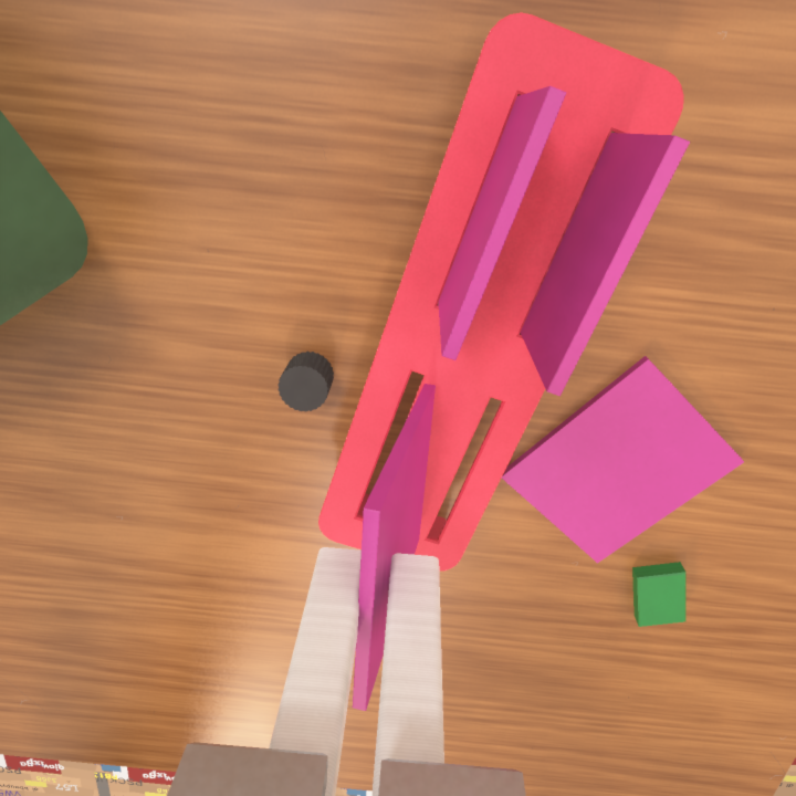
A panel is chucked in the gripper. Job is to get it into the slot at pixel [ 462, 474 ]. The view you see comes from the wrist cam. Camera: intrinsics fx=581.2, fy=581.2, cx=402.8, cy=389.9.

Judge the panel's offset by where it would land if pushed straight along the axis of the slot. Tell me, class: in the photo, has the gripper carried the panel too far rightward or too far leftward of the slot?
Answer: It has carried it too far leftward.

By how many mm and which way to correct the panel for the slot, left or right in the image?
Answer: 13.2 mm right

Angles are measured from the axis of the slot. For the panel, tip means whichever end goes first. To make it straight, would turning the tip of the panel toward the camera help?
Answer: Yes

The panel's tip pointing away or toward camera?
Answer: away

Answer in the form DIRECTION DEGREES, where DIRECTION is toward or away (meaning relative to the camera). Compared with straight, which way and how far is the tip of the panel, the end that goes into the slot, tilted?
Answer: away 2.2

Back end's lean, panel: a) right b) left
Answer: b

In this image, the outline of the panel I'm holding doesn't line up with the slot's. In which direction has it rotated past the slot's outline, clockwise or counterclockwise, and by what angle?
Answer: Counterclockwise, 14.9°.

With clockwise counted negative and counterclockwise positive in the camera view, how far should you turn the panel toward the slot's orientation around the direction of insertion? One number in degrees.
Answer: -14.9°

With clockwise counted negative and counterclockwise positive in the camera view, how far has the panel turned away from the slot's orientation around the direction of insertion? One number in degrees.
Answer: +14.9°

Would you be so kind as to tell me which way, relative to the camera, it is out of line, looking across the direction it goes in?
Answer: Toward the camera
